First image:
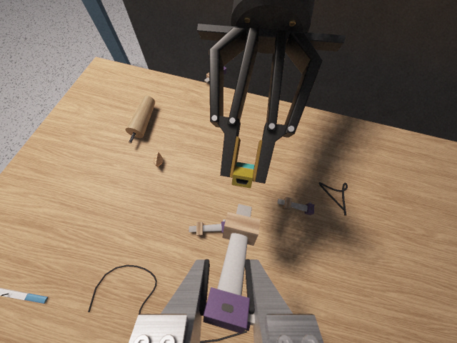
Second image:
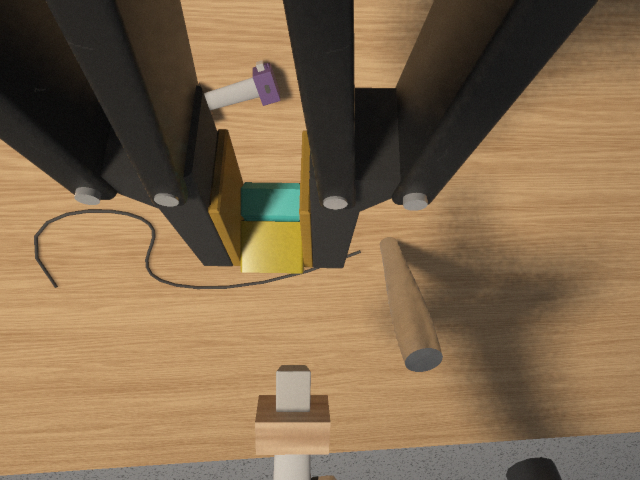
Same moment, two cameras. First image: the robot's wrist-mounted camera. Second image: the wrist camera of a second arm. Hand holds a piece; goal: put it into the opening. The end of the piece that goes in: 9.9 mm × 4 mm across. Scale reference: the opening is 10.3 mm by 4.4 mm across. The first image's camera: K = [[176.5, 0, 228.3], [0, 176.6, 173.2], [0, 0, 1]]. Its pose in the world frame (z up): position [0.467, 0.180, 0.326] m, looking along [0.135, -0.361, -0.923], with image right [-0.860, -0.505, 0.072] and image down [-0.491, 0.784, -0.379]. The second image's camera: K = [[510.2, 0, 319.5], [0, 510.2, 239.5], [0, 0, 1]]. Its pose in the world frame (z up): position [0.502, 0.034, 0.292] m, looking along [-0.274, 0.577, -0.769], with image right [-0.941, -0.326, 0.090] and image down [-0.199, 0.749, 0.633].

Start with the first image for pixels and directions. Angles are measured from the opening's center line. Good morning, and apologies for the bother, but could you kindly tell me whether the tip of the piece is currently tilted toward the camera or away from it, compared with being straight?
Toward

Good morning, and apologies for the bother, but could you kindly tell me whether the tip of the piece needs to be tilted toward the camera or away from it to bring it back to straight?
Away

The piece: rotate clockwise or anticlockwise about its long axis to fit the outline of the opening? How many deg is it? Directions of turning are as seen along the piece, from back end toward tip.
anticlockwise, 3°

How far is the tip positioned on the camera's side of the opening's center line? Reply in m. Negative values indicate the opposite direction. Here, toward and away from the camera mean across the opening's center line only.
-0.0008

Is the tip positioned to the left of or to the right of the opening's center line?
right

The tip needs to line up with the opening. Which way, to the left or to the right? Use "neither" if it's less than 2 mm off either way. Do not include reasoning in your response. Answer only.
left
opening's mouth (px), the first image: (241, 181)
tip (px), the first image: (244, 207)
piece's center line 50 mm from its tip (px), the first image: (230, 284)
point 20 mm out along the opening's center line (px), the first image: (238, 196)
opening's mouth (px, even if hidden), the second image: (273, 269)
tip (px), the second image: (293, 368)
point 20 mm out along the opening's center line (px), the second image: (273, 339)
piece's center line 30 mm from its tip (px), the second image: (292, 459)
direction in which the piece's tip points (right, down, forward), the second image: [0.02, -0.97, -0.23]
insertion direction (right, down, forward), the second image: [0.02, -0.99, -0.11]
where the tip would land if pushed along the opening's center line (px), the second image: (294, 269)
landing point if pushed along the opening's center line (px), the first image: (248, 183)

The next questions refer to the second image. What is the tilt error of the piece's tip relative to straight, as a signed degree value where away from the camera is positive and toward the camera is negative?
-7°

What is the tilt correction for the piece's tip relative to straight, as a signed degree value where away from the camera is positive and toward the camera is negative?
+7°
